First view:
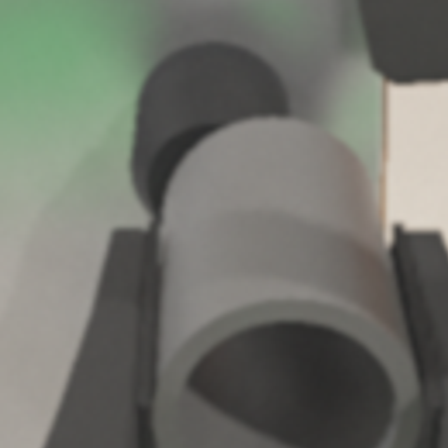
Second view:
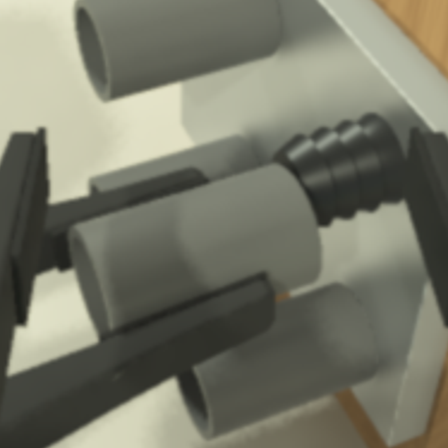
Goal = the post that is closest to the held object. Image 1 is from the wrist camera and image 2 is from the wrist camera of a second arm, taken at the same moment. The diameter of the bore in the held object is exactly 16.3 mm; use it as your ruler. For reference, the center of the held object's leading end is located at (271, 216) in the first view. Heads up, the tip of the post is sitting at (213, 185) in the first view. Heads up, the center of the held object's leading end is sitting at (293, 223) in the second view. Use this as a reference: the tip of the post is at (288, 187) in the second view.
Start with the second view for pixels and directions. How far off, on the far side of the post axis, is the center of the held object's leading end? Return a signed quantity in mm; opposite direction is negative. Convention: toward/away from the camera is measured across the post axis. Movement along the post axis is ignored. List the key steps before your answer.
The second view: leading end at (293, 223), post at (288, 187)
The first view: leading end at (271, 216), post at (213, 185)
Let g be the gap along the axis, d the offset away from the second view's camera, and s the offset downward in the second view
s ≈ 5.6 mm
In the second view it looks 1.1 mm out along the axis: 0.93 g + 0.36 d - 0.01 s = 1.1
In the first view it looks 5.3 mm across the axis (right is positive): -0.62 d + 0.78 s = 5.3
Solving: g = 1.8 mm, d = -1.5 mm
Answer: -1.5
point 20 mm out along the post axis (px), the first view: (214, 287)
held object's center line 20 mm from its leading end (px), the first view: (279, 323)
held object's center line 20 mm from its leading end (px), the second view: (176, 261)
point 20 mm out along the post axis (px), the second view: (173, 224)
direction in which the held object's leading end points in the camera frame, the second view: [0.92, -0.28, 0.28]
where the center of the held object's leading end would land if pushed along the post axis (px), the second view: (302, 220)
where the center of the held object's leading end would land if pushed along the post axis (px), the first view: (270, 208)
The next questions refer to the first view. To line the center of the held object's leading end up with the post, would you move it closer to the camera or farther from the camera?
closer
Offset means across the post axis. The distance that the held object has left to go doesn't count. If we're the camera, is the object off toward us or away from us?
away from us
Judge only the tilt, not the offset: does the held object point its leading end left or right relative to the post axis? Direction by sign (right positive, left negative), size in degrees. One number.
0
